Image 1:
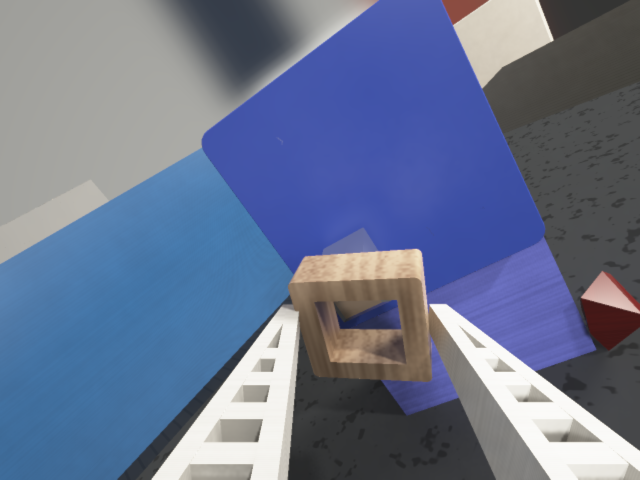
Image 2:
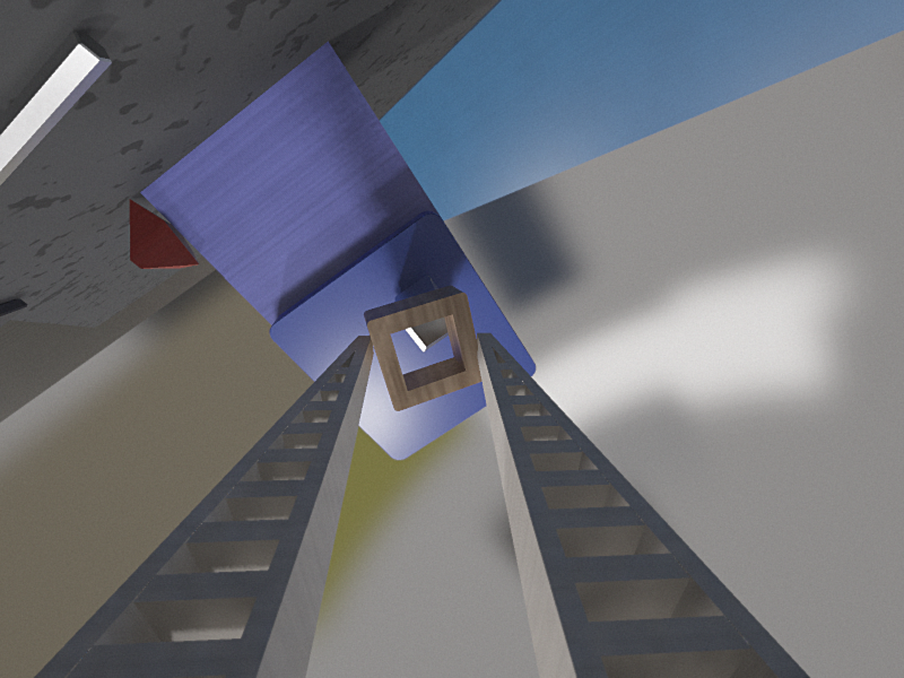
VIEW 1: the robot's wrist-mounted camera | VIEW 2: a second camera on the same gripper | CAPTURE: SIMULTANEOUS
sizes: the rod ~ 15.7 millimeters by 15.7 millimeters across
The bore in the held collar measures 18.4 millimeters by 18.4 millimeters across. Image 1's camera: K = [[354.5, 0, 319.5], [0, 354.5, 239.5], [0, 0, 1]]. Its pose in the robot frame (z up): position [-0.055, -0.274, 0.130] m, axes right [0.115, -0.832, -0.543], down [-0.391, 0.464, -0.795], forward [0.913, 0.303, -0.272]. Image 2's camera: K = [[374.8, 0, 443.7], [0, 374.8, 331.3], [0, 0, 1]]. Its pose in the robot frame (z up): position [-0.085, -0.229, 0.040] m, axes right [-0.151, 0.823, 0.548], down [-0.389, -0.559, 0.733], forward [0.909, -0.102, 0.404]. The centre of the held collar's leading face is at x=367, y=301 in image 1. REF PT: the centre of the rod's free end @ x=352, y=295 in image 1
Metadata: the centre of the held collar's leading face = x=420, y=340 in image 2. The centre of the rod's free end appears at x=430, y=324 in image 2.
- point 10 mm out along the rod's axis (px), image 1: x=351, y=316
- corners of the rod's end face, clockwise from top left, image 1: x=324, y=288, x=360, y=269, x=382, y=302, x=346, y=319
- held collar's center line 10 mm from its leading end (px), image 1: x=362, y=327
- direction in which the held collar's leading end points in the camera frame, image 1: [0.25, -0.47, 0.85]
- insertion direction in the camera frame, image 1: [0.11, -0.39, 0.91]
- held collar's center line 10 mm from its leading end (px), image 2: x=428, y=351
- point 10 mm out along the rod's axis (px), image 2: x=434, y=336
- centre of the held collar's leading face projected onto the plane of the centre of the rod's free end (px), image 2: x=418, y=332
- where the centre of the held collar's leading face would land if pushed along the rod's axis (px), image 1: x=367, y=288
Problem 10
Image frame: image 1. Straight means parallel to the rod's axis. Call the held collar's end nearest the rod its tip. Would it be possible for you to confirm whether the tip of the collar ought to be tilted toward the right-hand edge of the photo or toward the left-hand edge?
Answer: It ought to be tilted toward the left-hand edge.
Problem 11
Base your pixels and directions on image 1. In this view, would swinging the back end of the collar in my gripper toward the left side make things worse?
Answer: Yes
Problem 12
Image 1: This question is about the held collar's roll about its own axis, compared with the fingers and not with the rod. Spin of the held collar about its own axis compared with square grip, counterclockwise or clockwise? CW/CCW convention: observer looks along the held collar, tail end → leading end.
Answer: counterclockwise
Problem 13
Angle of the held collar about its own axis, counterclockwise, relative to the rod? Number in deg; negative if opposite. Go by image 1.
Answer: -21
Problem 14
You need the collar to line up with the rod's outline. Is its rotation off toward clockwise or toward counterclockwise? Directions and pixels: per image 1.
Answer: It's off toward clockwise.
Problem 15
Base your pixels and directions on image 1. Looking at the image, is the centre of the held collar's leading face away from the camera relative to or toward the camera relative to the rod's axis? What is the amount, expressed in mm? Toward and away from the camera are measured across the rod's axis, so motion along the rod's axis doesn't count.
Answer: toward, 2 mm
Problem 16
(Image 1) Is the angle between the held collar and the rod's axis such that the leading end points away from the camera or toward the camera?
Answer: toward
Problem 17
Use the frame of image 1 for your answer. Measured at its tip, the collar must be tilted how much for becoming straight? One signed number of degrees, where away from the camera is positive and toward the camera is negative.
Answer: +5°
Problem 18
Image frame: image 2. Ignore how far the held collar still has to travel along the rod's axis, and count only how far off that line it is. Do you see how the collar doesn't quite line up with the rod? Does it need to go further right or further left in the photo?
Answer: It needs to go further right.
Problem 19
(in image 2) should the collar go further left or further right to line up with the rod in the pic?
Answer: further right
